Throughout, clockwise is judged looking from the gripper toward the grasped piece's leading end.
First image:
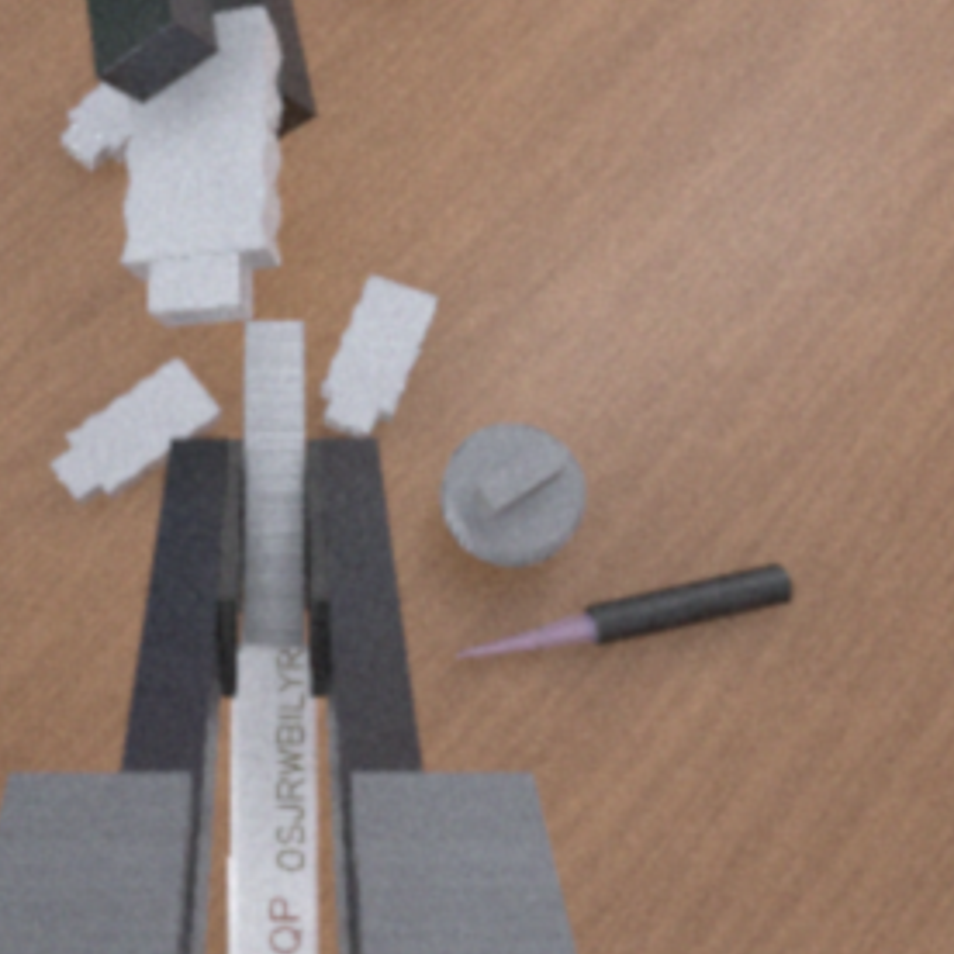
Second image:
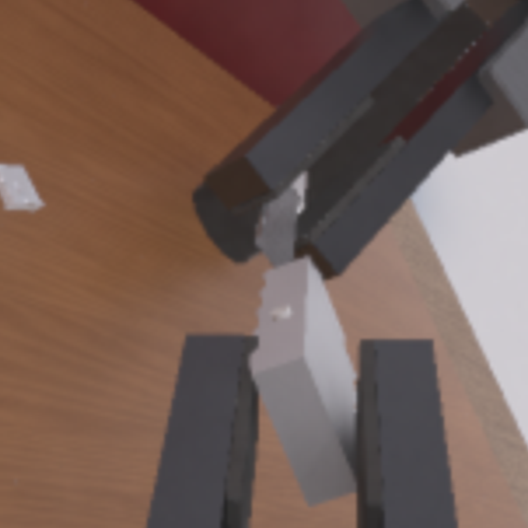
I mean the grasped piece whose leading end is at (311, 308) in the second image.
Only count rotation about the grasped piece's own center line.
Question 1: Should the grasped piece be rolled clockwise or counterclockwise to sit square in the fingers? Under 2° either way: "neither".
Clockwise
